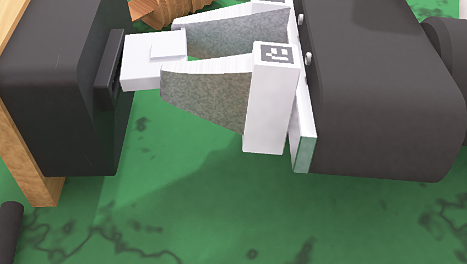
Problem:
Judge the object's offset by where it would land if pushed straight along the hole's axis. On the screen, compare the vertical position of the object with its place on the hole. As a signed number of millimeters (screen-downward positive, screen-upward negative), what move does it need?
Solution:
+2.6 mm

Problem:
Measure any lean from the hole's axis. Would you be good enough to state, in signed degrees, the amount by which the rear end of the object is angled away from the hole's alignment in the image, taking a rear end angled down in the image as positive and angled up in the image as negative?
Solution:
-3.2°

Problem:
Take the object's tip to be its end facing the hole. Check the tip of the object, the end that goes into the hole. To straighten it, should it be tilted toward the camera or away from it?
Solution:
Away from it

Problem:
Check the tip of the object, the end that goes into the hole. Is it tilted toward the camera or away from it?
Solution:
Toward the camera

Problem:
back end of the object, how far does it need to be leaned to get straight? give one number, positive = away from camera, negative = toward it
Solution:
-4.4°
